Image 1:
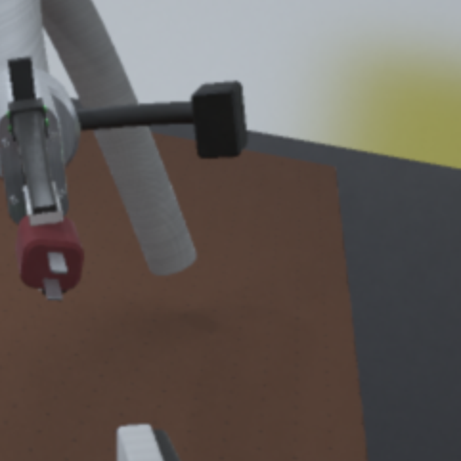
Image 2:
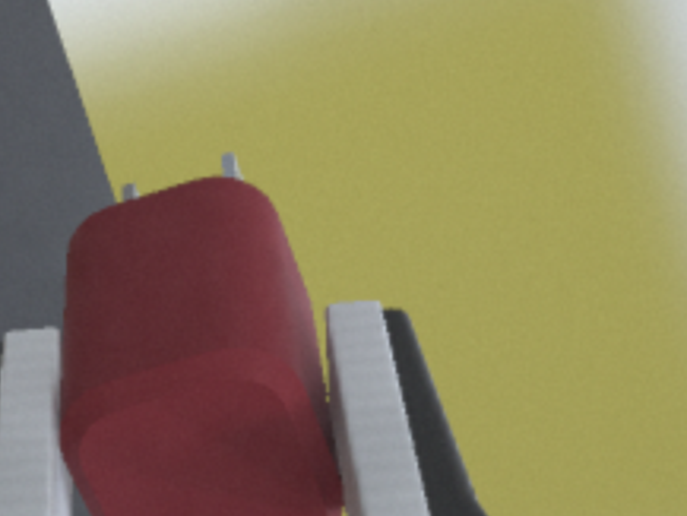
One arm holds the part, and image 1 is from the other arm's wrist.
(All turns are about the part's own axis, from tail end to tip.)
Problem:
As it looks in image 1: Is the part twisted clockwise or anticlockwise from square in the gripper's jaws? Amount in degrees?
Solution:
15° clockwise
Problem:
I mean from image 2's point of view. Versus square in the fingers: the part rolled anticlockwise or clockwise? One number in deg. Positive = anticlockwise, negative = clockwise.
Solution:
15
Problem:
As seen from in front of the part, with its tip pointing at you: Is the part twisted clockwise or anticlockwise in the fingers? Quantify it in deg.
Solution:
15° clockwise
